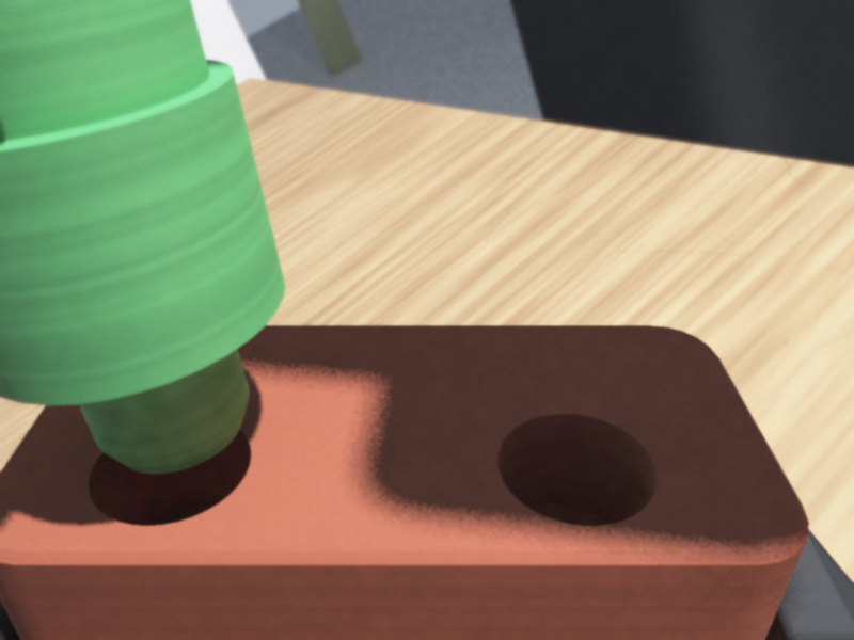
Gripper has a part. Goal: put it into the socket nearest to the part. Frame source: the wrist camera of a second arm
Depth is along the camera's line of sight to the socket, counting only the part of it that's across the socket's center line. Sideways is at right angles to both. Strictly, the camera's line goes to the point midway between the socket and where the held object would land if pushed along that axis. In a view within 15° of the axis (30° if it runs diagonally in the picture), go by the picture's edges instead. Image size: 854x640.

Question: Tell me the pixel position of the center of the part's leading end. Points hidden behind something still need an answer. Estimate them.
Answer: (181, 431)
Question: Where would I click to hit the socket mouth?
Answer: (171, 464)
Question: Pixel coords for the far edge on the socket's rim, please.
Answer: (160, 418)
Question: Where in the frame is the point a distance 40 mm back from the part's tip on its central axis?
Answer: (41, 54)
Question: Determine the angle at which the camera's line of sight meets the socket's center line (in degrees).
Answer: 48.5 degrees
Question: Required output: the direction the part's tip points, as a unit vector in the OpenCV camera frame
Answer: [0.11, 0.85, 0.51]
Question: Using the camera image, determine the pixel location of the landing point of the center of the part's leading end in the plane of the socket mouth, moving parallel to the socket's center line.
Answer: (184, 443)
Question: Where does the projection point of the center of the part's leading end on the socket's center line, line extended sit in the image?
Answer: (168, 452)
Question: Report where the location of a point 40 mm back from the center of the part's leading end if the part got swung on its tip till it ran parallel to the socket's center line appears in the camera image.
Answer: (89, 55)
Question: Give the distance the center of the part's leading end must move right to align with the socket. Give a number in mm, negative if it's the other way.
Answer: -1.8
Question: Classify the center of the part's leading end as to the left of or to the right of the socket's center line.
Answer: Right
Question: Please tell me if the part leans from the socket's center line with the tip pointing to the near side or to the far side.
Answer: Near side
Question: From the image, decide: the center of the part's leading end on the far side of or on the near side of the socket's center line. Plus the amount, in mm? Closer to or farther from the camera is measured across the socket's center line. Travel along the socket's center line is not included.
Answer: Far side, 2.9 mm
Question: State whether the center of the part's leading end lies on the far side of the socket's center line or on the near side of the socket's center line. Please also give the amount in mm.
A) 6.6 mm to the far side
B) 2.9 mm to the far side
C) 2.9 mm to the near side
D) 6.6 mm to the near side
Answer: B
